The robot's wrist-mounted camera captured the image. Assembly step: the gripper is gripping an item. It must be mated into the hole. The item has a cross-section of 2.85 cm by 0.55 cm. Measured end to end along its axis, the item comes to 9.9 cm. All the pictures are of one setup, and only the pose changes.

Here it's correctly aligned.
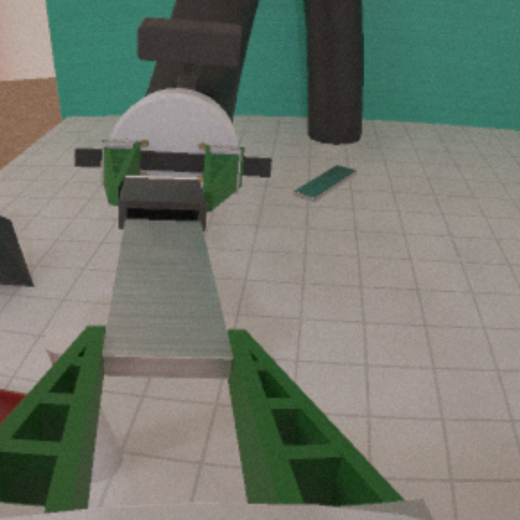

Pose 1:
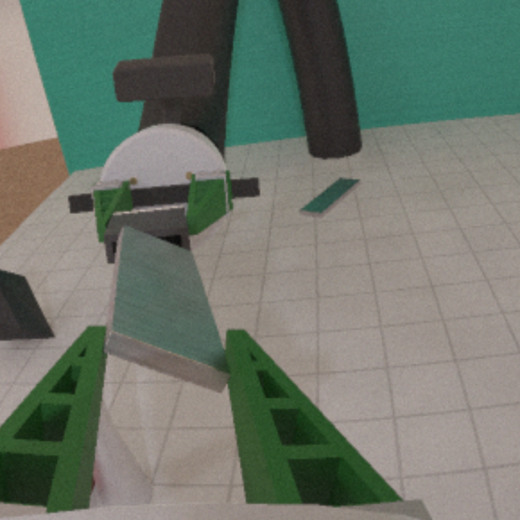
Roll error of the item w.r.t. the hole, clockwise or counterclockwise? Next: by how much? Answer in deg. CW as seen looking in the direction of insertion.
clockwise, 29.4 deg
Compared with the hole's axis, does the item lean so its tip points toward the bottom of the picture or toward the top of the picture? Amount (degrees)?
0.0 deg
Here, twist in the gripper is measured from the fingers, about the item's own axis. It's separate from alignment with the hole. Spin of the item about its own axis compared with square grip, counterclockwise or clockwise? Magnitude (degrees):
clockwise, 20.9 deg
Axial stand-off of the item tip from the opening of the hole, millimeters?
Can't tell exactly from this far: about 8 to 33 mm. A closer look would settle it.

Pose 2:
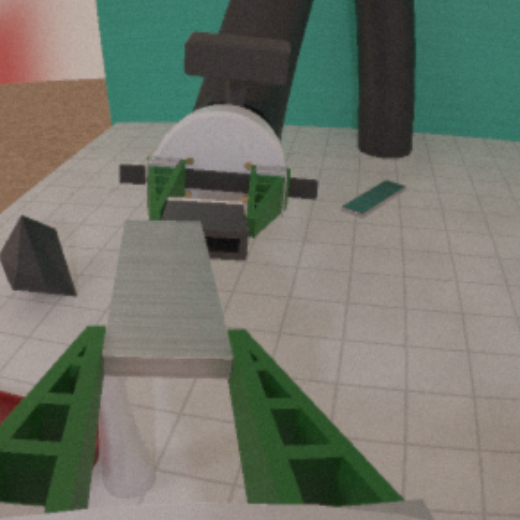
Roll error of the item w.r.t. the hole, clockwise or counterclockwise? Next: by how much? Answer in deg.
0.0 deg
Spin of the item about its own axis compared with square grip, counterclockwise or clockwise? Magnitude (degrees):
0.0 deg
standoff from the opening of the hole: 9 mm

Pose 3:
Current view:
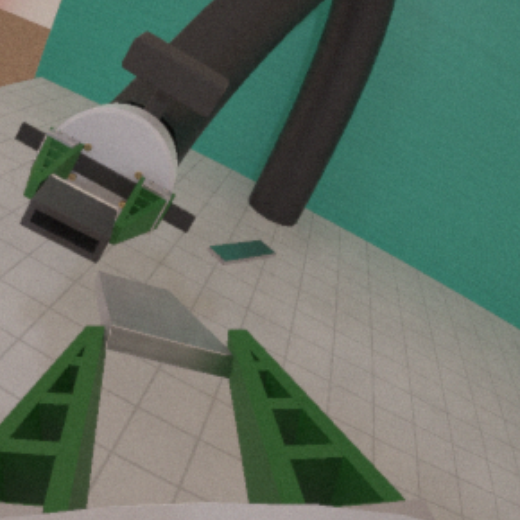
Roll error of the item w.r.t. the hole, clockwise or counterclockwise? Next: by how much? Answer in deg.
counterclockwise, 11.1 deg
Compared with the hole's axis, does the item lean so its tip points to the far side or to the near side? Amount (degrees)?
far side, 17.1 deg
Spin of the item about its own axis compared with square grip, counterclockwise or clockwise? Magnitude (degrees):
clockwise, 14.6 deg
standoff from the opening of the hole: 13 mm

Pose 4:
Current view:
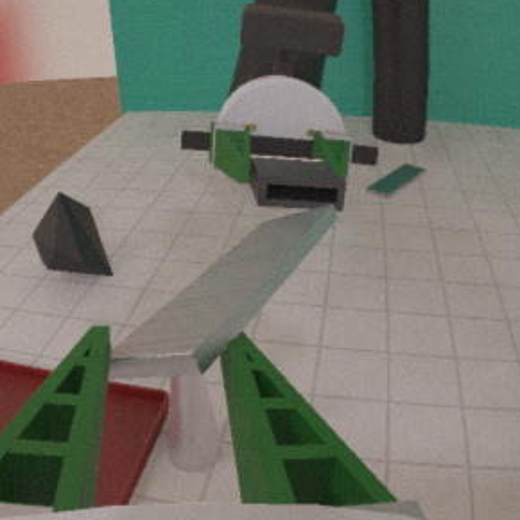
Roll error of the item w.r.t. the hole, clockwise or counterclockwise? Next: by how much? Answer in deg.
counterclockwise, 26.5 deg
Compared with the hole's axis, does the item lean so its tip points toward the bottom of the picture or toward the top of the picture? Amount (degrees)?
up, 5.1 deg
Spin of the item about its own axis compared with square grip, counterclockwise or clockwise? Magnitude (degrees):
counterclockwise, 28.9 deg
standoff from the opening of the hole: 24 mm
